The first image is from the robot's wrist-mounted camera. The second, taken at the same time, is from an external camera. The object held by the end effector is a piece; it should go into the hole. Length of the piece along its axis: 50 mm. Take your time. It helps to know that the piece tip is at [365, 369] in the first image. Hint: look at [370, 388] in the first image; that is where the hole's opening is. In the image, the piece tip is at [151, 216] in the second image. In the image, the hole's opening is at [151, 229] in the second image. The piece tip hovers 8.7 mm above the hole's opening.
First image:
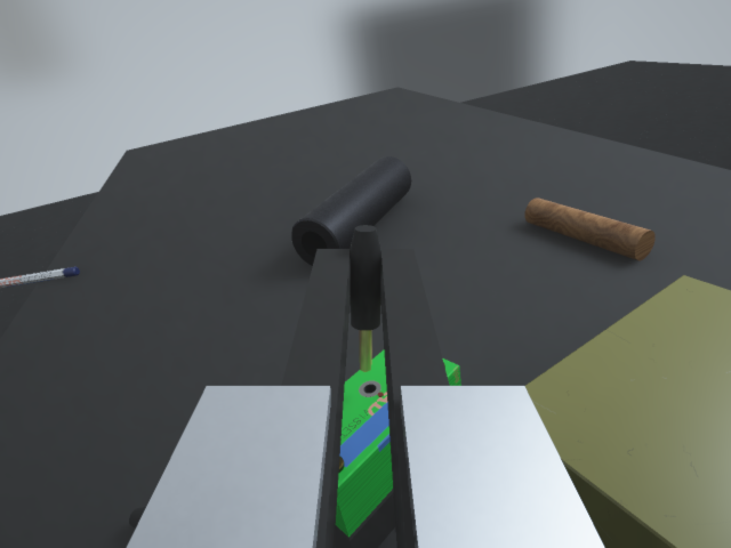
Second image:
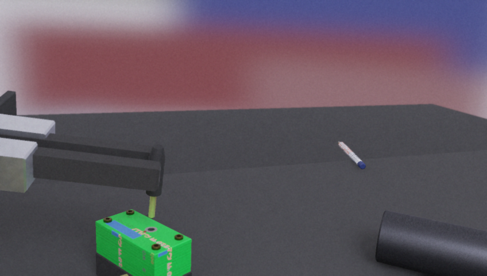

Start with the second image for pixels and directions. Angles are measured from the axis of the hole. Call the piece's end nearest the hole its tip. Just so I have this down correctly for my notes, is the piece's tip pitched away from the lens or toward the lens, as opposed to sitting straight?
Away

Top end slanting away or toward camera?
toward

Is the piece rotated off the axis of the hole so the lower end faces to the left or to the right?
Left

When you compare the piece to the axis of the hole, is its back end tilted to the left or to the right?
Right
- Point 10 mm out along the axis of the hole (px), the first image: [365, 366]
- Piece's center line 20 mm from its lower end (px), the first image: [365, 317]
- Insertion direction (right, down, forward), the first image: [0.17, 0.85, 0.49]
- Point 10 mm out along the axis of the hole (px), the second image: [151, 215]
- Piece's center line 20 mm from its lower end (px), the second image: [154, 189]
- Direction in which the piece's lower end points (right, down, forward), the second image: [-0.16, 0.90, 0.41]
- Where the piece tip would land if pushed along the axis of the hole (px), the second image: [151, 229]
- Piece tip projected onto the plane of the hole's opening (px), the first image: [369, 388]
